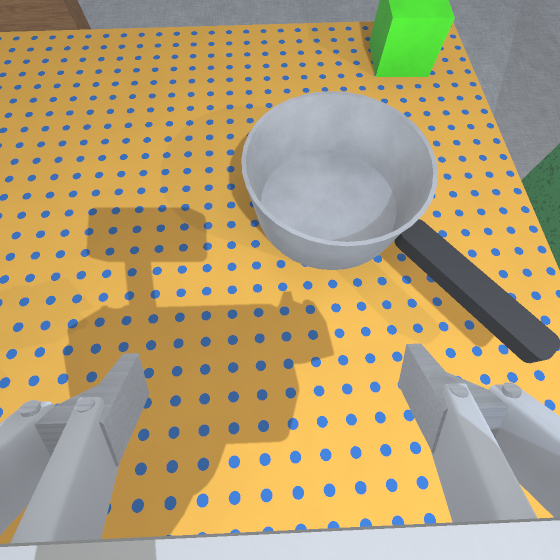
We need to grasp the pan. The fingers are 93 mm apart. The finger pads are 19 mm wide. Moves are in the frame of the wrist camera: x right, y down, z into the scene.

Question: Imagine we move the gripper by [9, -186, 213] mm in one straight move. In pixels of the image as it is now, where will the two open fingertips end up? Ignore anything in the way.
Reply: [240, 128] and [332, 126]

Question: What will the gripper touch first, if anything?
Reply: The pan

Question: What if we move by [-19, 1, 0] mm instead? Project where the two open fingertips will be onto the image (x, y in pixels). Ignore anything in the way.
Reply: [92, 376] and [350, 367]

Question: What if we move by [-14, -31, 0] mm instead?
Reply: [104, 287] and [363, 279]

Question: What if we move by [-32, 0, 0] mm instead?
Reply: [55, 374] and [315, 365]

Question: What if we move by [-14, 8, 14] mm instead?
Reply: [124, 384] and [355, 376]

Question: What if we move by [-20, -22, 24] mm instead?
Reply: [121, 307] and [335, 301]

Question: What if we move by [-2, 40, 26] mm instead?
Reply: [164, 448] and [376, 439]

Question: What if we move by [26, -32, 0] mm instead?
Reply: [217, 284] and [473, 276]
